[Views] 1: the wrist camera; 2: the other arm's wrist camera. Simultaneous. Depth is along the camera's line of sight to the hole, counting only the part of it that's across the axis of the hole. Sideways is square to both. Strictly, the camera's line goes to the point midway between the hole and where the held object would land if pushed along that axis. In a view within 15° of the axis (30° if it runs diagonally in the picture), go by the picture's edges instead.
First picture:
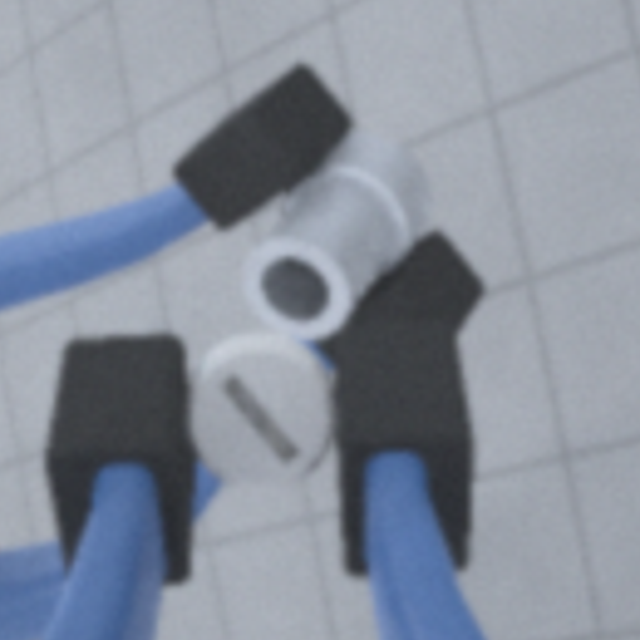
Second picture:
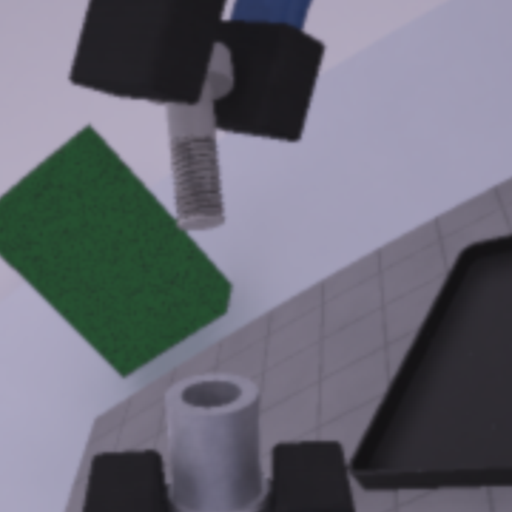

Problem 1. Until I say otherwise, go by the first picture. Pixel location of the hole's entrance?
[295, 289]
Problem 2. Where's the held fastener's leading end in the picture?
[267, 360]
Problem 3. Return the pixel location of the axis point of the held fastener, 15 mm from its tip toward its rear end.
[262, 395]
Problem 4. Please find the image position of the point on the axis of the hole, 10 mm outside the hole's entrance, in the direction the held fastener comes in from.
[257, 339]
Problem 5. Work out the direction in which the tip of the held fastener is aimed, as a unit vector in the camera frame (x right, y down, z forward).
[-0.03, -0.33, 0.94]
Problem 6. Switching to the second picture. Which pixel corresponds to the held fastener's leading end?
[201, 224]
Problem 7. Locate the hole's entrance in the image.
[211, 393]
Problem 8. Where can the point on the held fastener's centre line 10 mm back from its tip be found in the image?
[193, 149]
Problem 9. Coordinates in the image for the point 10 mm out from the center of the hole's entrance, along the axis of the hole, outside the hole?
[206, 318]
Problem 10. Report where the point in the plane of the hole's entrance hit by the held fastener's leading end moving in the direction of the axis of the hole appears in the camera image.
[211, 370]
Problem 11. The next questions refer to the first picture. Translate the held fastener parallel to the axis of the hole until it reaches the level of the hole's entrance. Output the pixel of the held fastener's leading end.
[342, 257]
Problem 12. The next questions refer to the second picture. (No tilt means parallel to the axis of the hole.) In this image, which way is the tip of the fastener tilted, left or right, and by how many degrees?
Right, 2.4 degrees
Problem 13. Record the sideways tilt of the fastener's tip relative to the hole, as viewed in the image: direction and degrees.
Right, 2.4°
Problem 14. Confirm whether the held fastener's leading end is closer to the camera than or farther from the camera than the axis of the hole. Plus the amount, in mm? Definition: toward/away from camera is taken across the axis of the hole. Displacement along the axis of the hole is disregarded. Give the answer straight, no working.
6.9 mm farther
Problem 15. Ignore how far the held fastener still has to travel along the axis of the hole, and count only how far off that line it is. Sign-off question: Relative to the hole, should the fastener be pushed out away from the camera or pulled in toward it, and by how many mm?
In toward the camera, 6.9 mm
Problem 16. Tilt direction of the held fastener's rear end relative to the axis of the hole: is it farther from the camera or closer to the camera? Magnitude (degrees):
30.5° farther
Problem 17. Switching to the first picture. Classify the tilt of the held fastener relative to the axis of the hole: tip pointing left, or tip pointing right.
left
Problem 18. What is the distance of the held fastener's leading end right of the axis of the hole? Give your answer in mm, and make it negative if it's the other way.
1.9
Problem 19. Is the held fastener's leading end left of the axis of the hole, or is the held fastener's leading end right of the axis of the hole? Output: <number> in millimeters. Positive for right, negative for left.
1.9
